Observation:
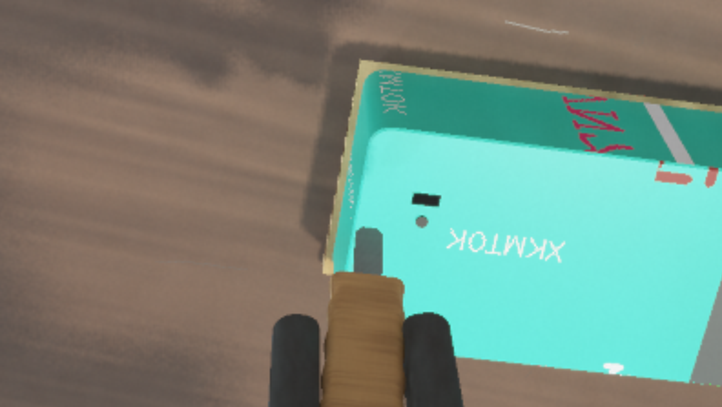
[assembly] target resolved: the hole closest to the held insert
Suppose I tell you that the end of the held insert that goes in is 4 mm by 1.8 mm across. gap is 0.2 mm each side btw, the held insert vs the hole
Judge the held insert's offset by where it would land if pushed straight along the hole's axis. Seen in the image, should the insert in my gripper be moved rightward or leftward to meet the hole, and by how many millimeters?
Rightward, 9.1 mm
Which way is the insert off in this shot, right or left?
It's off to the left.
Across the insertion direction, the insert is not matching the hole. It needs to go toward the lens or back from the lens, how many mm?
Back from the lens, 2.5 mm.
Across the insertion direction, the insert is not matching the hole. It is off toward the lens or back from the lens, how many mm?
Toward the lens, 2.5 mm.
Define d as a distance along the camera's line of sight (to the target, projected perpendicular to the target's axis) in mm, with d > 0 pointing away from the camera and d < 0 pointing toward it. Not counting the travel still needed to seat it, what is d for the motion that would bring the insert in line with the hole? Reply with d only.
2.5
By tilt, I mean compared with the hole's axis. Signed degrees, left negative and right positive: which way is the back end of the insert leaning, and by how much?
-4°
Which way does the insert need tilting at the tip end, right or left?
Left
